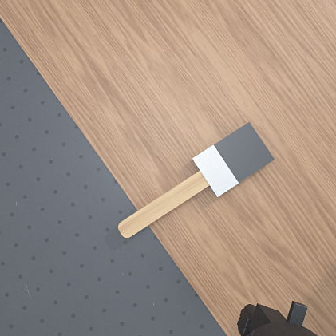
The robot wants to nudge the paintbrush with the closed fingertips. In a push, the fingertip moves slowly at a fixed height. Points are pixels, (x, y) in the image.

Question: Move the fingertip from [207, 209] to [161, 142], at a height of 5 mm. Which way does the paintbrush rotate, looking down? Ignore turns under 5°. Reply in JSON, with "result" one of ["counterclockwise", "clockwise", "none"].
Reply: {"result": "clockwise"}
